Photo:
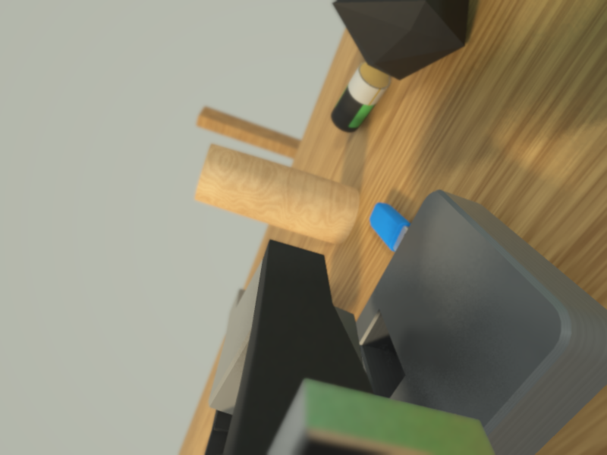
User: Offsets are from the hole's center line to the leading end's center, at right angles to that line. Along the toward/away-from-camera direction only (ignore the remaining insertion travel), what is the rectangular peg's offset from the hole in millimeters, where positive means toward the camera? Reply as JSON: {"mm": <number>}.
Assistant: {"mm": 2.6}
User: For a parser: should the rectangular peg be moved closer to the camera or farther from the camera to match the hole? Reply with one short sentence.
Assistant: It should be moved farther from the camera.
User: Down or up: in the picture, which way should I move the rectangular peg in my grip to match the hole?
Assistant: up
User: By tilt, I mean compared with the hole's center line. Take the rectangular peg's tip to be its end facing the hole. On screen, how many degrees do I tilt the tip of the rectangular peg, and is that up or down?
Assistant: 8°, up
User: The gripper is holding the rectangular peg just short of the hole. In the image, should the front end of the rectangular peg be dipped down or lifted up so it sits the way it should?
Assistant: up
